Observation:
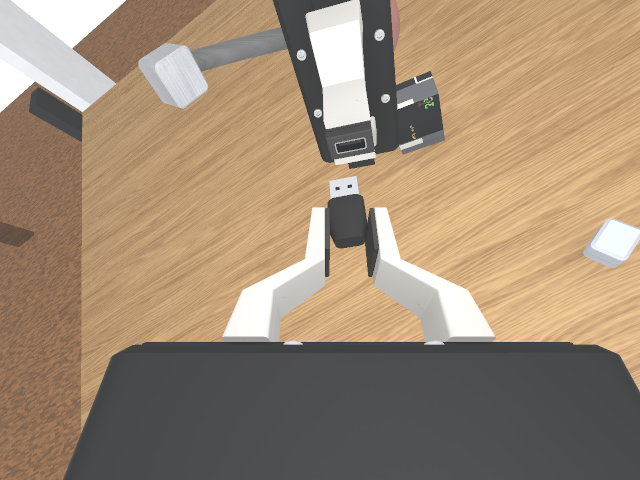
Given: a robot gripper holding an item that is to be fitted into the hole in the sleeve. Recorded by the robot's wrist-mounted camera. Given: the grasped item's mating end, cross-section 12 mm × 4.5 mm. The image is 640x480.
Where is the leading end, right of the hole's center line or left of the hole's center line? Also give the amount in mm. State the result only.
left, 4 mm
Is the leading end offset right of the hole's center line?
no
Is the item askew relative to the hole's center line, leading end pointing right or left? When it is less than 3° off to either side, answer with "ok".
ok
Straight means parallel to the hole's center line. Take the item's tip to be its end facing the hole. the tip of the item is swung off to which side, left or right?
left
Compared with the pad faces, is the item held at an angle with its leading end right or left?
left
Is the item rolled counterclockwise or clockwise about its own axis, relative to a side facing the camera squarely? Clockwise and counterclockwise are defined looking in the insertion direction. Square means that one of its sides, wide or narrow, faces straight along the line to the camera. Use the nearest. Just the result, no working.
counterclockwise
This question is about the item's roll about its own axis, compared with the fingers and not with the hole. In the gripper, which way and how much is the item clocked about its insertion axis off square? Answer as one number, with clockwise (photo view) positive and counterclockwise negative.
-13°
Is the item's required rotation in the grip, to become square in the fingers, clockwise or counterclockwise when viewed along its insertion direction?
Clockwise
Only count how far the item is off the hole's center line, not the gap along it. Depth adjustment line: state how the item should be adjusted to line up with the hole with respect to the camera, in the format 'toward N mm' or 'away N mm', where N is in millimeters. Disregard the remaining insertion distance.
toward 10 mm
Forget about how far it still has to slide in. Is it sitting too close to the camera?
No
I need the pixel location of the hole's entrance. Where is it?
(350, 145)
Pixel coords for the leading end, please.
(343, 181)
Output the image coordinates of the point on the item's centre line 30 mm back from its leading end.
(349, 236)
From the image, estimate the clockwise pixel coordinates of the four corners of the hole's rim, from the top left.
(335, 144), (364, 138), (365, 147), (337, 152)
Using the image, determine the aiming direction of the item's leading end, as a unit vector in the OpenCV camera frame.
[-0.04, -0.80, 0.59]
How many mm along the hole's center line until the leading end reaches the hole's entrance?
11 mm
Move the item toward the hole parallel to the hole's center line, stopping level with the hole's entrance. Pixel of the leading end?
(342, 165)
